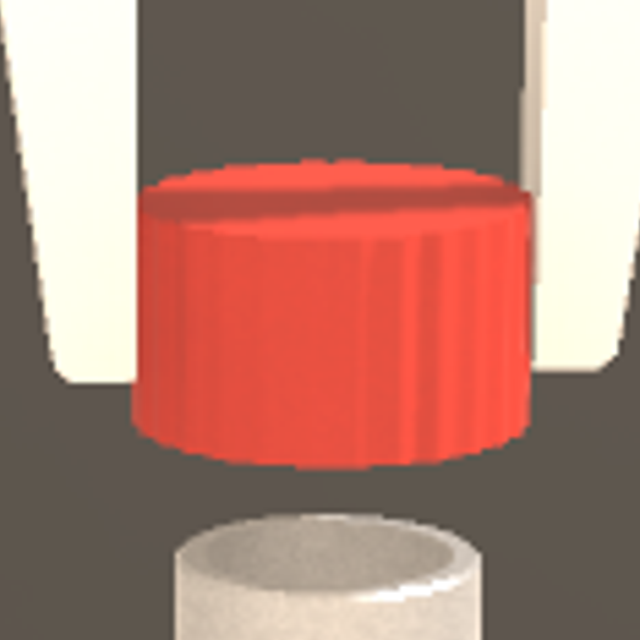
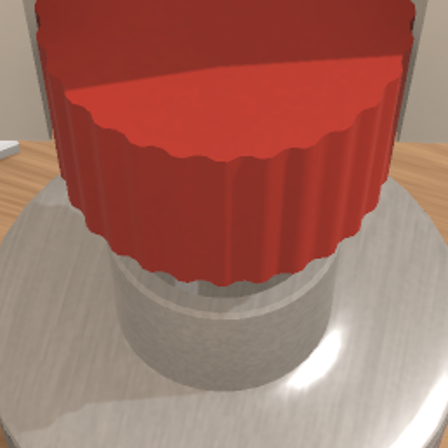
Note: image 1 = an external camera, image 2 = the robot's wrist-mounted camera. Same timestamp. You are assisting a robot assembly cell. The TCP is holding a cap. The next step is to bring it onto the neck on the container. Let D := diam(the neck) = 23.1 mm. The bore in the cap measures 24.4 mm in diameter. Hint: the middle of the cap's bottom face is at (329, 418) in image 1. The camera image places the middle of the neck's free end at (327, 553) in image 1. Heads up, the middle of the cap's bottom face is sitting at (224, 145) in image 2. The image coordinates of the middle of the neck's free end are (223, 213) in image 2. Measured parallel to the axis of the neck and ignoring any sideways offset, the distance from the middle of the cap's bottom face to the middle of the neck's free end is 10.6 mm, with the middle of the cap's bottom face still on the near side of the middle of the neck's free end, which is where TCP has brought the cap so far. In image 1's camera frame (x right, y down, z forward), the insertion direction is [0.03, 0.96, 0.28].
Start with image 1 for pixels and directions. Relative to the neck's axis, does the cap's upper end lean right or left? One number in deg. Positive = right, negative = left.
0.0
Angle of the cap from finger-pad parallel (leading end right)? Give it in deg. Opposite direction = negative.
0.0
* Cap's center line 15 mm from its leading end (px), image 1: (331, 223)
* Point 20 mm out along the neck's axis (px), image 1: (330, 296)
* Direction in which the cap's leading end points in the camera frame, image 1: [0.03, 0.96, 0.28]
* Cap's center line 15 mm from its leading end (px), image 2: (225, 24)
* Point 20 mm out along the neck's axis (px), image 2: (224, 72)
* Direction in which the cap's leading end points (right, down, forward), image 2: [0.00, 0.44, 0.90]
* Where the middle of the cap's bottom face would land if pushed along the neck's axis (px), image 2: (223, 214)
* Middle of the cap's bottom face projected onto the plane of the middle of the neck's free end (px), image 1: (327, 553)
